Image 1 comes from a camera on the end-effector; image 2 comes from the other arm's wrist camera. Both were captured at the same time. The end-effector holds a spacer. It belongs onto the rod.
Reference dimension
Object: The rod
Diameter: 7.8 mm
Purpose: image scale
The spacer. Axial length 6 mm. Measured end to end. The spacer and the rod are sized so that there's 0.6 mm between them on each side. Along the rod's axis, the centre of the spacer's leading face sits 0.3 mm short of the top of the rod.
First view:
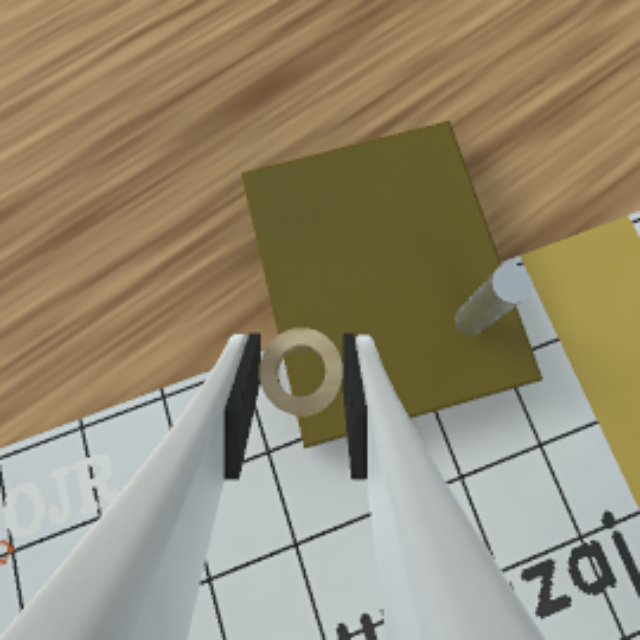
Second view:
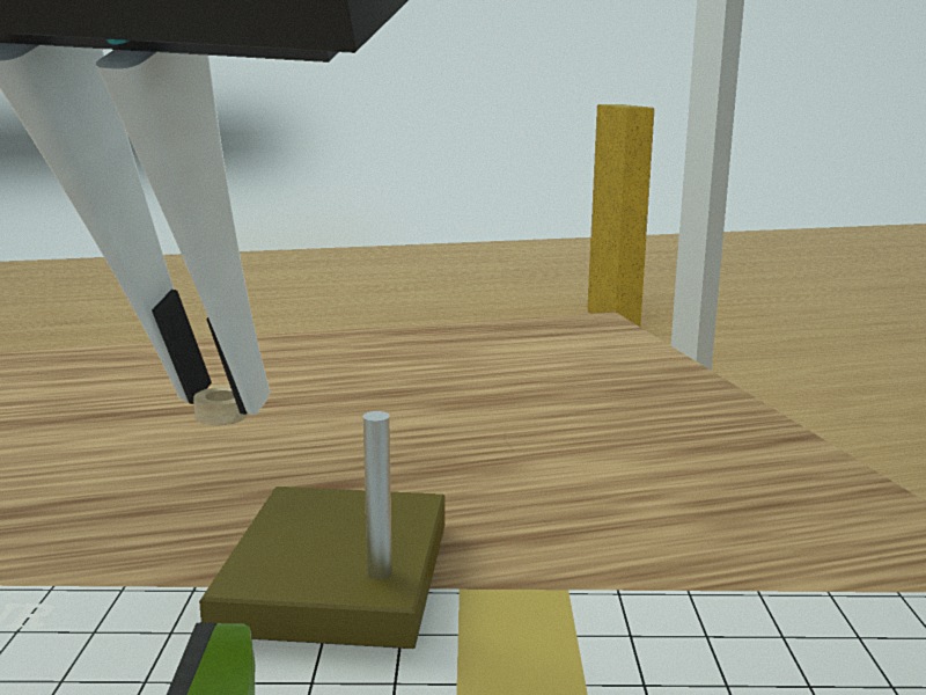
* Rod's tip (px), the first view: [512, 283]
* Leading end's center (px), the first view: [302, 373]
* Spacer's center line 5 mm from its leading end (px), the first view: [301, 371]
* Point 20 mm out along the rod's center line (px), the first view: [537, 260]
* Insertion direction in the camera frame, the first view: [0.02, 0.38, 0.92]
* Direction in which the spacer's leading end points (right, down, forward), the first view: [0.00, 0.39, 0.92]
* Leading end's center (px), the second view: [222, 416]
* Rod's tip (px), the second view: [376, 415]
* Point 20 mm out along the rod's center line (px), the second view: [374, 351]
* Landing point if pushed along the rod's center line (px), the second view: [222, 417]
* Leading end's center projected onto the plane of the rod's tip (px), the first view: [302, 373]
